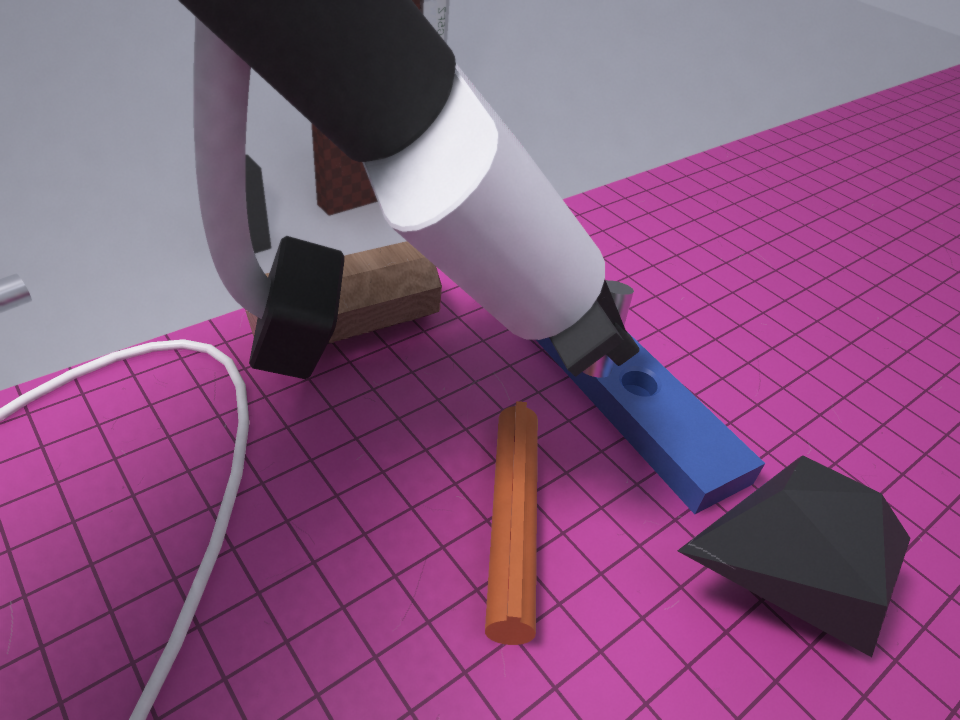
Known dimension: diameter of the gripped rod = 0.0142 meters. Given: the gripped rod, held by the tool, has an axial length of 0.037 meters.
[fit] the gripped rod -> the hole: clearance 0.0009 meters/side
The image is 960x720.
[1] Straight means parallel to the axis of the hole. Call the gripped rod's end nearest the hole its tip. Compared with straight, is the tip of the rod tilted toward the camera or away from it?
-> The tip is tilted 16° toward the camera.
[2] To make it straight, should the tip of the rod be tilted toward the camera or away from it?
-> The tip should be tilted 16° away from the camera.
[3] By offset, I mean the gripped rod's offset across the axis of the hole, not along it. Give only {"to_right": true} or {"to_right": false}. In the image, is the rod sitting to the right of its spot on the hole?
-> {"to_right": false}
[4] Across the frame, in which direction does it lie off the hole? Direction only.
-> left
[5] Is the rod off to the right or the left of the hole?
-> It's off to the left.
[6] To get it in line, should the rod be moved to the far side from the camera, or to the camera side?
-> To the far side from the camera, 15 mm.
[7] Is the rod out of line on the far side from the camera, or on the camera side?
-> On the camera side, 15 mm.
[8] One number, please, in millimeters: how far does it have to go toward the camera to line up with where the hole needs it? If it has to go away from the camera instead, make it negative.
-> -15 mm
